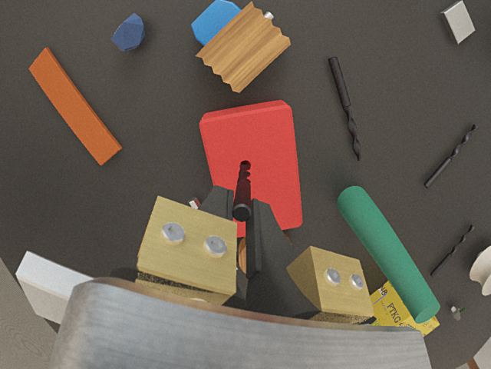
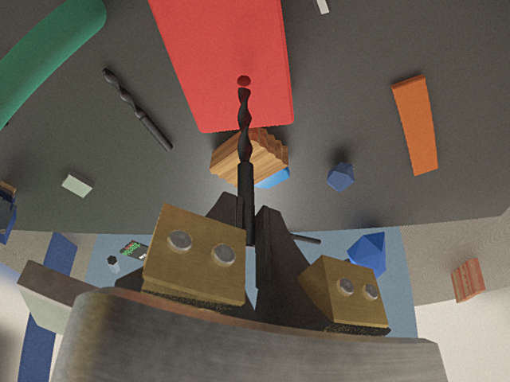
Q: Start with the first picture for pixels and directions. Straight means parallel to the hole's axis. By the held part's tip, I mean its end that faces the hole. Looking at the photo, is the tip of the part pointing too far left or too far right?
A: It's pointing too far right.
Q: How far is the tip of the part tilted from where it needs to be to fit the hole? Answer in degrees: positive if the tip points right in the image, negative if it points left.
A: +2°
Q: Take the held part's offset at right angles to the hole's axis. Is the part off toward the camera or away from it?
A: toward
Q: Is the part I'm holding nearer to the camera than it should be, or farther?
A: It's nearer than it should be.
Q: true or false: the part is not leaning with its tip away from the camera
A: false
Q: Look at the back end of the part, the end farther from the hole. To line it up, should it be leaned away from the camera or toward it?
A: Away
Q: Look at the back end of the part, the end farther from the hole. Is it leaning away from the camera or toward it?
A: Toward it
